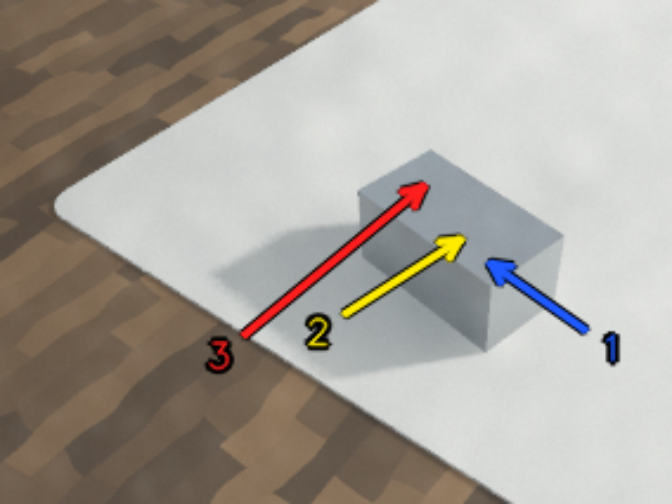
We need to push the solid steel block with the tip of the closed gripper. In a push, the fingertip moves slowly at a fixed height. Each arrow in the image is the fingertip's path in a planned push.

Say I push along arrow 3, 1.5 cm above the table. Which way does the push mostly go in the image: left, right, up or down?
right

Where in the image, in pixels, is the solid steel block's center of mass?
(457, 247)

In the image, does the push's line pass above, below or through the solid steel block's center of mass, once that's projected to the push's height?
Above it

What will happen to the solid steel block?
It slides, and turns clockwise by about 50° (seen from above).
